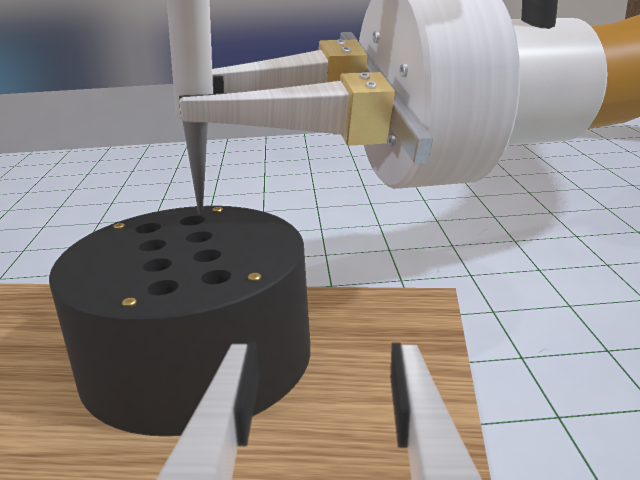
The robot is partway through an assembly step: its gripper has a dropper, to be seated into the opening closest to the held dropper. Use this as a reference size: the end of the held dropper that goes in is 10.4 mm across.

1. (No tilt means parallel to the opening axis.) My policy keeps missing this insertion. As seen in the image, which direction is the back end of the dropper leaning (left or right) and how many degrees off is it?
Right, 3.5 degrees
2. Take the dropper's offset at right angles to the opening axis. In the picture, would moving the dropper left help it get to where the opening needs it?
Yes
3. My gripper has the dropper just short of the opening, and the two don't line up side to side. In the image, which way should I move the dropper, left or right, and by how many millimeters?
Left, 4 mm
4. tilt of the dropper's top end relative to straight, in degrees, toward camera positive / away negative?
+14.8°
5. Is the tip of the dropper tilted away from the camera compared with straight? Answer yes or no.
yes
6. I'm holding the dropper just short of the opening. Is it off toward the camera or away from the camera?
It's off away from the camera.
